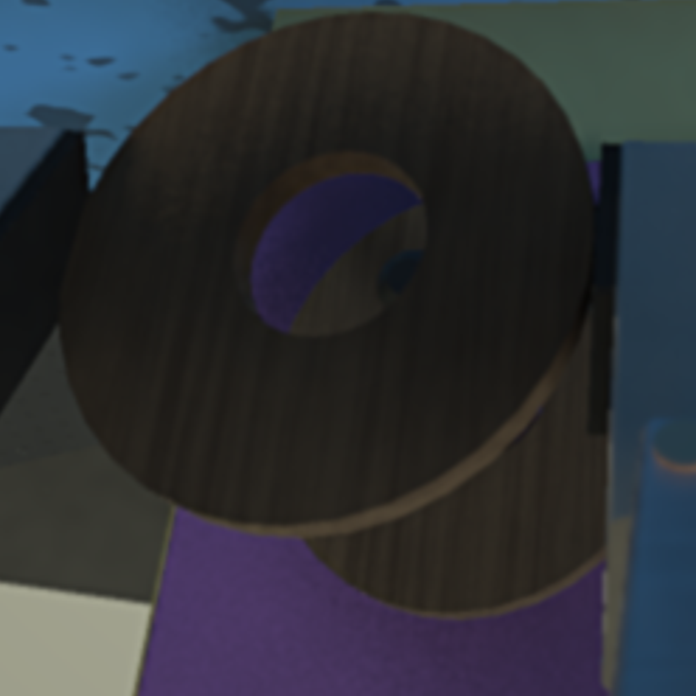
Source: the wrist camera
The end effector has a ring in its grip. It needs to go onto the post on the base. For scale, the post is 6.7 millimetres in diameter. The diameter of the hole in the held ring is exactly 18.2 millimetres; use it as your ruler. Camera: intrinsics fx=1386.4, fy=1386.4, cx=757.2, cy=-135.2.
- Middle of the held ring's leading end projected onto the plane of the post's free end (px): x=355, y=273

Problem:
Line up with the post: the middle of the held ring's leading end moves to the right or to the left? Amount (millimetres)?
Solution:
Right, 5.3 mm
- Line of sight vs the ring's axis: 26°
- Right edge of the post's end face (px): x=425, y=276
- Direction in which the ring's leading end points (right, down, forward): [0.02, 0.59, 0.81]
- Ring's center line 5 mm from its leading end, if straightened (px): x=331, y=241
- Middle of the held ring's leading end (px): x=345, y=259
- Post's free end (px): x=406, y=276

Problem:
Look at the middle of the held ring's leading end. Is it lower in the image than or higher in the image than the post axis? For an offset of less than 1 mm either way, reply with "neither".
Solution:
neither
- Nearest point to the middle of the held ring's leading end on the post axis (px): x=397, y=262
